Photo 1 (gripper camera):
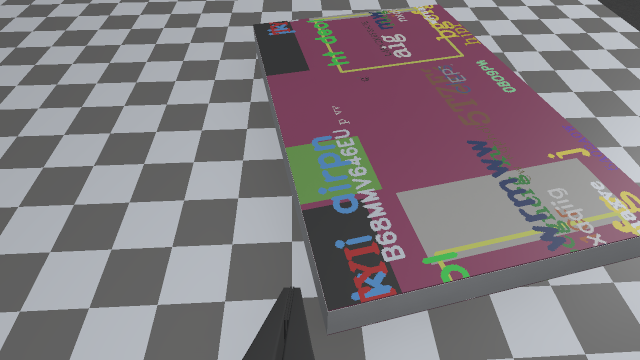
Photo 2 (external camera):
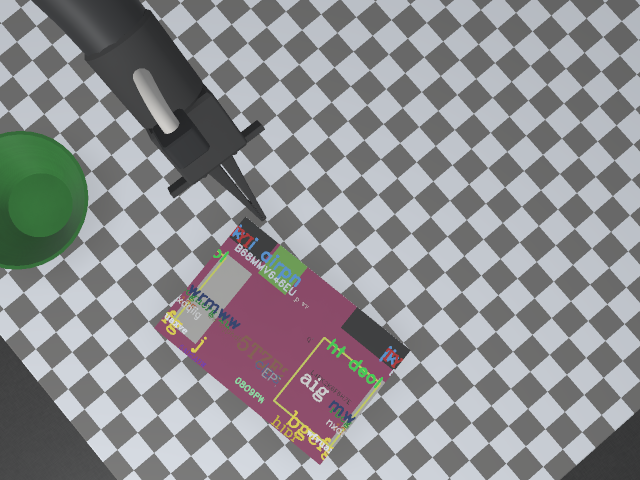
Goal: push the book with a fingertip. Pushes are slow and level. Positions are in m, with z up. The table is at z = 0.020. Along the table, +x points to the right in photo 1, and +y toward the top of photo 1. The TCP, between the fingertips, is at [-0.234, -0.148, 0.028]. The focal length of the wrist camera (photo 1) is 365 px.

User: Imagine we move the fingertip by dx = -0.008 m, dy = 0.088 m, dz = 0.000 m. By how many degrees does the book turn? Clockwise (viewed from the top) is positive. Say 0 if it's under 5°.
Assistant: 0
